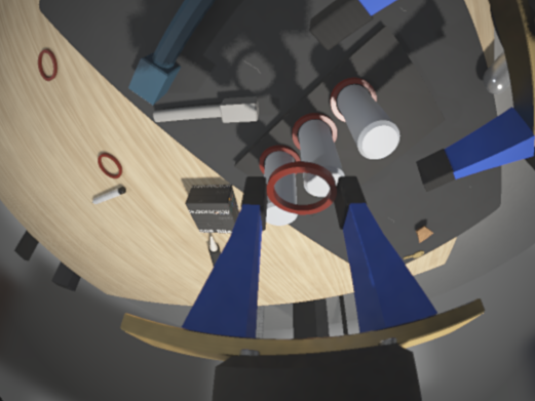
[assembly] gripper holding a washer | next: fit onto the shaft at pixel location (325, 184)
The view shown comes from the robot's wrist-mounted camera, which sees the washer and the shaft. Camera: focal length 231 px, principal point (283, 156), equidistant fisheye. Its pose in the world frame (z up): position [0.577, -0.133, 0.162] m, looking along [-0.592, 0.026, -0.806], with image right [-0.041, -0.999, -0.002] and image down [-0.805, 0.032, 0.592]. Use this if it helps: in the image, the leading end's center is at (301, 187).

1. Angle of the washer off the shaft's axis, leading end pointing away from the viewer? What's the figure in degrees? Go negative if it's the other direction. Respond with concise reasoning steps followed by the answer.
If it were straight, the washer would be seen about 44° from end-on
It's seen about 46° from end-on
Its rear end leans 46 - 44 = 2° away from the viewer, so its leading end points toward the viewer
=> -2
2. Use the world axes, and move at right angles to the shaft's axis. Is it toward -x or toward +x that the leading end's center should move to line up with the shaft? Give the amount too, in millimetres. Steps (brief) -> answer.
Move to the right ≈ 12.5 mm, along [0.15, -0.99, 0.00]
Move away from the viewer ≈ 12.7 mm, along [-0.99, -0.15, 0.00]
x: 12.5 × 0.15 + 12.7 × -0.99 = -10.7 mm
=> 10.7 mm -x
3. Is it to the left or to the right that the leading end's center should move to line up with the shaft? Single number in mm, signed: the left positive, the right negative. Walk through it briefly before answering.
Leading end at (301, 187), shaft at (325, 184)
Gap along the axis ≈ 12.7 mm
Pushed straight on, it lands at (300, 170)
Its miss has a component of 22.4 px to the left
Scale that way ≈ 1.79 px/mm
Offset = 22.4 / 1.79 = 12.5 mm
=> -12.5
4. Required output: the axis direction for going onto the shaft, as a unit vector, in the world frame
[0.00, 0.00, -1.00]
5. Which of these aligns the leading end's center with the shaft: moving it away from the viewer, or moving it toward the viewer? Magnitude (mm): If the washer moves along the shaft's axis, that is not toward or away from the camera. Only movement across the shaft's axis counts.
12.7 mm away
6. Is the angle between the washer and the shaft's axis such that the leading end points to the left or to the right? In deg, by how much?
6° right
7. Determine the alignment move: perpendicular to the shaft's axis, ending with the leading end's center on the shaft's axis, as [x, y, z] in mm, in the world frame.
[-10.7, -14.3, 0.0]
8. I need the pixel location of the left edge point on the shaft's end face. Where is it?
(307, 186)
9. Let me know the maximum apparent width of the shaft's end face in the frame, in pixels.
35
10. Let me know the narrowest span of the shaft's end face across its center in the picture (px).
25
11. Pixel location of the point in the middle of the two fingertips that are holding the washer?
(301, 190)
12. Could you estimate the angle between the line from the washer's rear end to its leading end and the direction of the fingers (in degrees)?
7
